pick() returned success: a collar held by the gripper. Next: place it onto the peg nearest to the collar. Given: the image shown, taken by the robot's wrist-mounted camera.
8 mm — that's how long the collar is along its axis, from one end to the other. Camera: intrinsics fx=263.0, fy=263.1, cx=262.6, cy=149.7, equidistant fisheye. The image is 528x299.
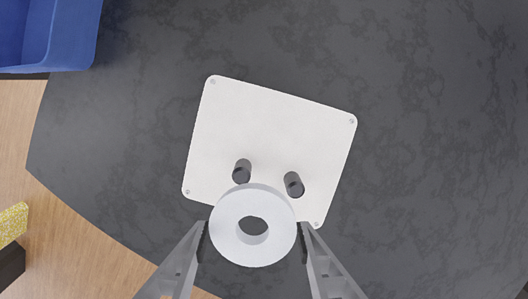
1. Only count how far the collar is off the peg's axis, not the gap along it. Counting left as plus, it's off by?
-9.5 mm
